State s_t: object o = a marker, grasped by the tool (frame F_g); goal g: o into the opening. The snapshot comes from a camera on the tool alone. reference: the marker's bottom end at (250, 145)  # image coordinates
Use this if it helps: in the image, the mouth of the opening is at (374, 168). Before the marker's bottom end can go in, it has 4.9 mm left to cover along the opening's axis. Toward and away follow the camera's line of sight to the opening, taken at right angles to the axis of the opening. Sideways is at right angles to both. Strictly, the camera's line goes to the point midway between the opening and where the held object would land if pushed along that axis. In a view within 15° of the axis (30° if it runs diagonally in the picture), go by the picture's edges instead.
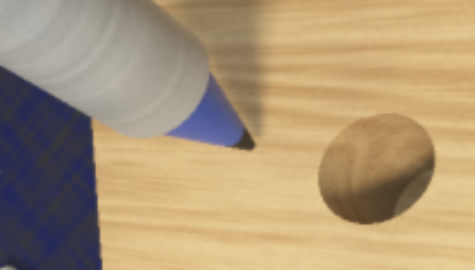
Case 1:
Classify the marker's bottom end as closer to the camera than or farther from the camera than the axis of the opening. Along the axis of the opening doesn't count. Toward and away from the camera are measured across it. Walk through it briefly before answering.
Leading end at (250, 145), opening at (374, 168)
Gap along the axis ≈ 4.9 mm
Pushed straight in, it lands at (268, 156)
Its miss has a component of 92.8 px farther from the camera
Scale that way ≈ 6.26 px/mm
Offset = 92.8 / 6.26 = 14.8 mm
Answer: farther
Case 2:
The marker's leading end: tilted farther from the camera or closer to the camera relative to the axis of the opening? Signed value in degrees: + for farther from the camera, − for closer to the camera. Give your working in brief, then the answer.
If it were straight, the marker would be seen about 37° from end-on
It's seen about 29° from end-on
Its rear end leans 37 - 29 = 8° closer to the camera, so its leading end points farther from the camera
Answer: 8
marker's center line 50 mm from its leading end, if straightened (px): (17, 11)
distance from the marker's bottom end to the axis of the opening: 15.9 mm
